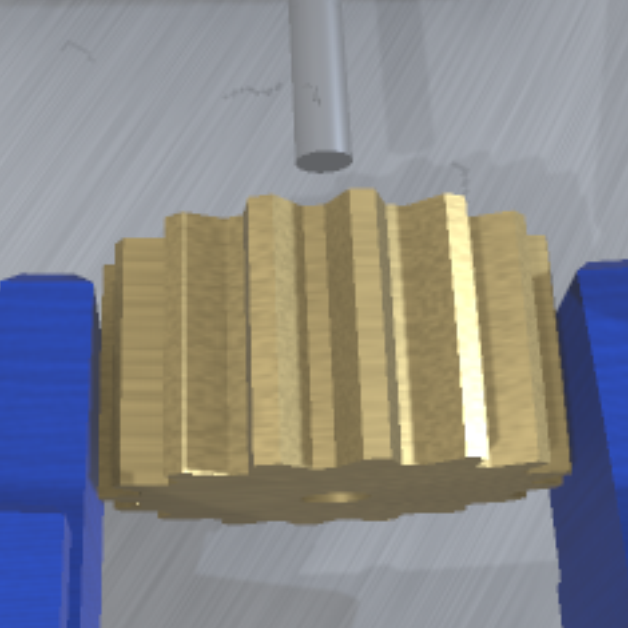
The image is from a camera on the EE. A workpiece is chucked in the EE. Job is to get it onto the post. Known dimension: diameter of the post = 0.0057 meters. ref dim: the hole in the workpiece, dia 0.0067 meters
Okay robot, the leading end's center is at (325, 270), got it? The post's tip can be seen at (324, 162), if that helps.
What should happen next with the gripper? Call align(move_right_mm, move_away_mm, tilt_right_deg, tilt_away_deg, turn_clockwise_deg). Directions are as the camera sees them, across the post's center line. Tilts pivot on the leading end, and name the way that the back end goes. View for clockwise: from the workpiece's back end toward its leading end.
align(0.4, -3.0, 0, 0, 0)

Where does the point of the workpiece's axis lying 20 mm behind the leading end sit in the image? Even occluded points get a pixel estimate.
(334, 469)

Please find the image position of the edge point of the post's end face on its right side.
(352, 160)

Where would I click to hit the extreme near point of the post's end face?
(323, 150)

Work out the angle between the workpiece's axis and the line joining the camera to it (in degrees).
72°

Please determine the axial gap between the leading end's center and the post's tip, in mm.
10.4 mm

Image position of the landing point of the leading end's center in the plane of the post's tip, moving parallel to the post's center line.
(321, 173)

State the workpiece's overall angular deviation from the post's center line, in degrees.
0°
